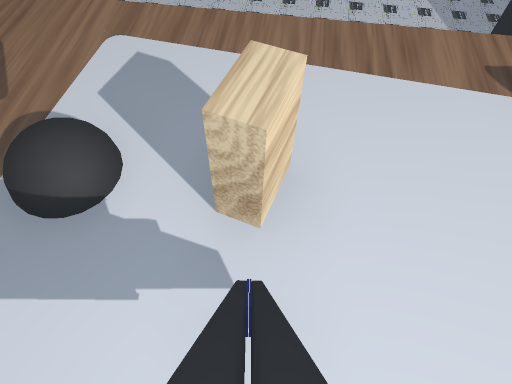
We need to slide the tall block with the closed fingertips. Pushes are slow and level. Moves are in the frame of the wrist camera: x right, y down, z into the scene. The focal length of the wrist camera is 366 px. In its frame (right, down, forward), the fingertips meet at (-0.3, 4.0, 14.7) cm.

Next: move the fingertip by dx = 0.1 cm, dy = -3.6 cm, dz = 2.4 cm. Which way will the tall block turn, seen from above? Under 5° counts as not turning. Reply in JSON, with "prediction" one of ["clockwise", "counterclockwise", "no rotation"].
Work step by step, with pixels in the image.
The push goes from (248, 292) to (252, 201).
In the image, it goes mostly up.
The center of mass is at (256, 143). Projected to the push's height, it's at (255, 171).
The push's line passes through the center of mass.
Pushing up, through the center of mass, slides it with almost no turn.
Answer: {"prediction": "no rotation"}
